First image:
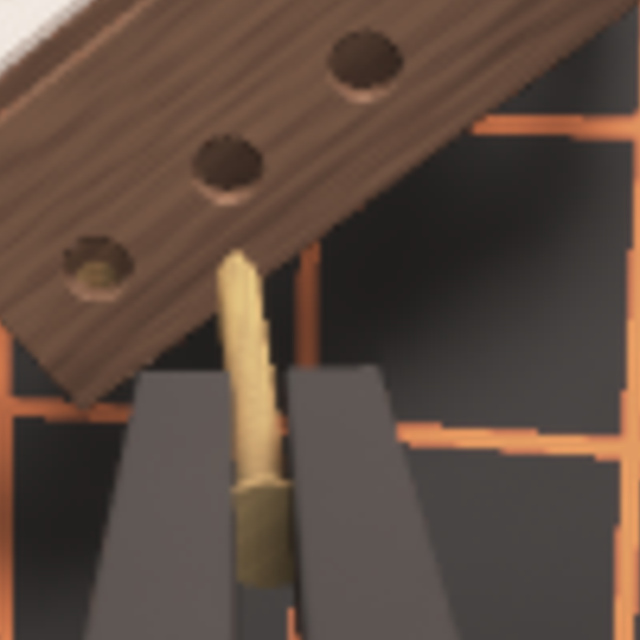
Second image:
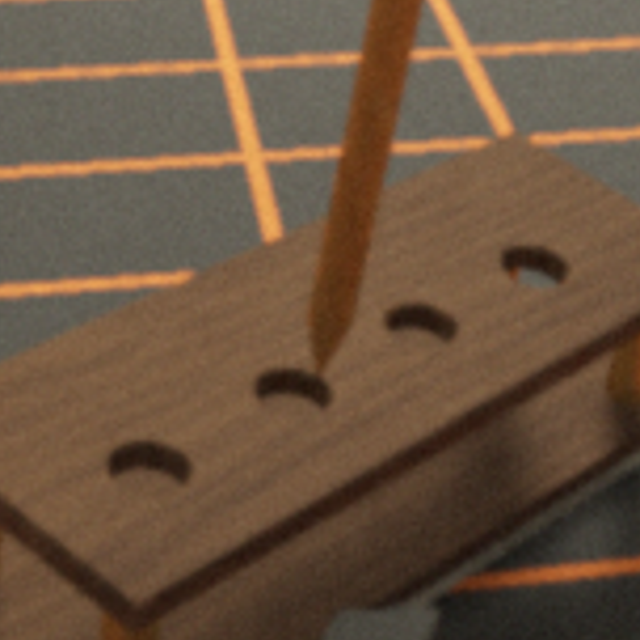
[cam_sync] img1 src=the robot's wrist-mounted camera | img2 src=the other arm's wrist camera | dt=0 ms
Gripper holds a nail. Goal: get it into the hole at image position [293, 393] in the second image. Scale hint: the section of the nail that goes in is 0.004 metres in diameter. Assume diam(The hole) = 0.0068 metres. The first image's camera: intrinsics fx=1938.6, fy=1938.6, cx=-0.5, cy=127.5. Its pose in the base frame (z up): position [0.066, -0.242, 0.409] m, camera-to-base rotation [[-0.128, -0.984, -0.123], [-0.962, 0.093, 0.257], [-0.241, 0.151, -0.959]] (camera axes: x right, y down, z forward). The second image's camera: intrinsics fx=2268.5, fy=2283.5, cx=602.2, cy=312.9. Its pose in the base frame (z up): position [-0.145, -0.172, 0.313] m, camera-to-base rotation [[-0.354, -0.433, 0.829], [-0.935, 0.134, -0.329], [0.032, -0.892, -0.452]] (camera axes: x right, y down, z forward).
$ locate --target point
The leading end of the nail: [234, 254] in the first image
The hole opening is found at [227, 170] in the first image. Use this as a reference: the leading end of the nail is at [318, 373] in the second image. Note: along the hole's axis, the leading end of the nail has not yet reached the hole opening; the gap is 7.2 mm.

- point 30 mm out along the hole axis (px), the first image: [232, 286]
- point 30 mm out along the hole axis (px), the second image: [340, 111]
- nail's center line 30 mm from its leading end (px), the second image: [380, 78]
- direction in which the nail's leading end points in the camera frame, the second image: [-0.24, 0.80, 0.55]
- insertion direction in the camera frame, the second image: [-0.21, 0.80, 0.56]
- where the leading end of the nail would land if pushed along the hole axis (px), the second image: [307, 437]
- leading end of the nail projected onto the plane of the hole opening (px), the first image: [233, 227]
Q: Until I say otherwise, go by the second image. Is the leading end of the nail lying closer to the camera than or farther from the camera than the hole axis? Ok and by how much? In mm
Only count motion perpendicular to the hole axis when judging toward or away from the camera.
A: closer, 6.1 mm
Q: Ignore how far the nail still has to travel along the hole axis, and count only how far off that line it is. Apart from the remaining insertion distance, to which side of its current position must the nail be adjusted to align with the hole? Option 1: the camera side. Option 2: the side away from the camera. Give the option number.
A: 2
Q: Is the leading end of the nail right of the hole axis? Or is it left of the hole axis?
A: right
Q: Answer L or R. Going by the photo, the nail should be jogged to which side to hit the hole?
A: L
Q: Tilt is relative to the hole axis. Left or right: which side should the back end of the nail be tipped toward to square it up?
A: Left
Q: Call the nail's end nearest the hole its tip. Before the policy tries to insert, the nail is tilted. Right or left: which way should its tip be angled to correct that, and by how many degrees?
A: Right, 2 degrees
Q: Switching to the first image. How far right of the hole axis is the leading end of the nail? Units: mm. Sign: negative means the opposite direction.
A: 0.3
